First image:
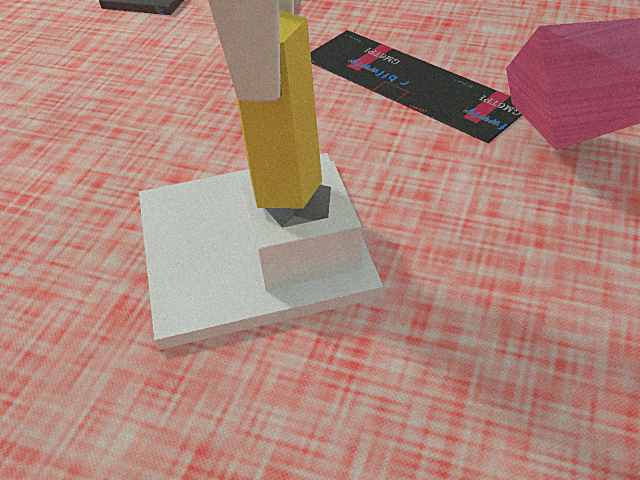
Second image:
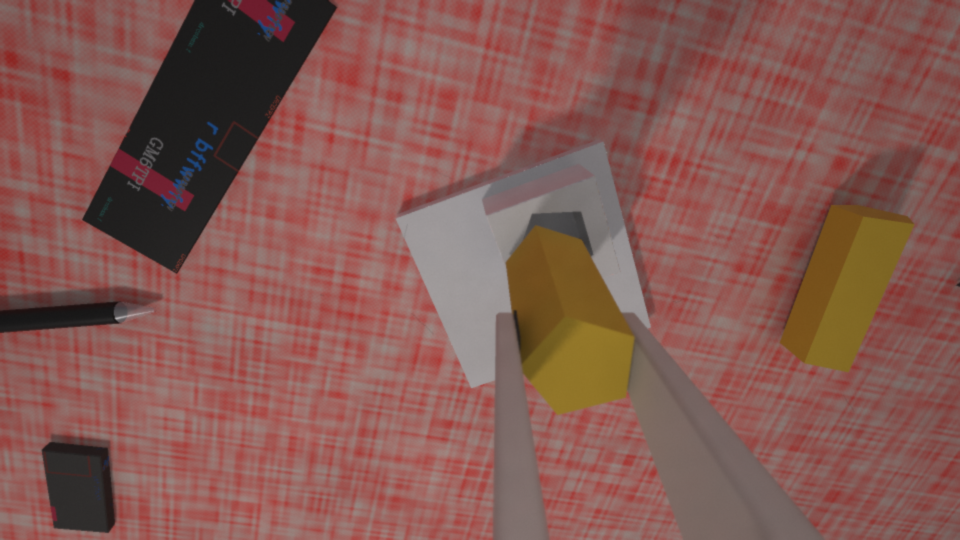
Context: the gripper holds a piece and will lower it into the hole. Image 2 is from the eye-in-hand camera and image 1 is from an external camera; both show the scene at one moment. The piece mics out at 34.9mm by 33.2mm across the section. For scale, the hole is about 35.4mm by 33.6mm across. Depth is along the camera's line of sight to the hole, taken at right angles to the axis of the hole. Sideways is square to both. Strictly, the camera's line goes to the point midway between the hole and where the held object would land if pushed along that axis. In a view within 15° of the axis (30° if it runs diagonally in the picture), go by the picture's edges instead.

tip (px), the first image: (284, 188)
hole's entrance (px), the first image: (298, 202)
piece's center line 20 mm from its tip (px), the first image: (280, 153)
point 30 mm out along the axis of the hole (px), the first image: (292, 151)
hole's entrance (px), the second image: (555, 244)
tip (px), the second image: (546, 262)
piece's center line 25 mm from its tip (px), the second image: (554, 286)
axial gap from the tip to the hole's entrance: 0.4 cm
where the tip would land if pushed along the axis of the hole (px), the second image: (544, 258)
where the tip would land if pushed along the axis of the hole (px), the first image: (285, 195)

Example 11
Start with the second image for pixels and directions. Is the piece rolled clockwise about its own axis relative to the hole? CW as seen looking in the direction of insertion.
yes

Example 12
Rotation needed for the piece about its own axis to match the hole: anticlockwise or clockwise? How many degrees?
19.8 deg anticlockwise

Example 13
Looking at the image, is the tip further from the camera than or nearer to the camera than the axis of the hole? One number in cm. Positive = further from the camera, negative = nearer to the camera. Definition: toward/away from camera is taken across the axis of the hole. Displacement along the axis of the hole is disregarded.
0.3

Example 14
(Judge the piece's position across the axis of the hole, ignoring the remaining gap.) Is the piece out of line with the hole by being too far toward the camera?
No

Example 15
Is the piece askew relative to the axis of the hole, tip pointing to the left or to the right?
right

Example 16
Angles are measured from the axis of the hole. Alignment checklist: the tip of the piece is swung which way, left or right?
right

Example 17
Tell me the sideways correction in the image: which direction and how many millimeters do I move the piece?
Right, 7 mm

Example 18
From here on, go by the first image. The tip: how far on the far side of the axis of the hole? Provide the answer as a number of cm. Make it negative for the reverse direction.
0.6

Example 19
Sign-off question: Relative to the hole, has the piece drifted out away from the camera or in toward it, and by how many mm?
Out away from the camera, 6 mm

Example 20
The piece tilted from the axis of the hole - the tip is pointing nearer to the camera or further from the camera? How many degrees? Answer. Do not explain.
3.6 deg nearer
